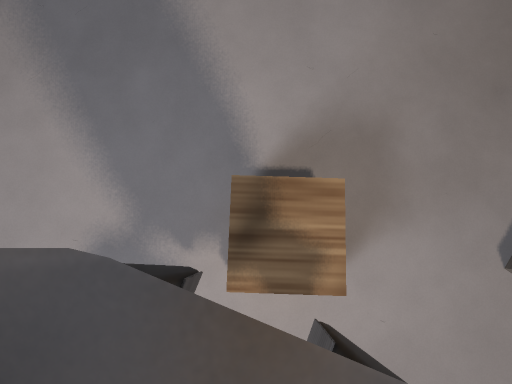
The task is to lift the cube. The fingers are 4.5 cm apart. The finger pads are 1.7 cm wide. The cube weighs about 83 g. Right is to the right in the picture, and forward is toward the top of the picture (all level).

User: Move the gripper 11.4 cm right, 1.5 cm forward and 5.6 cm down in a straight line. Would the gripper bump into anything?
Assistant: Yes.
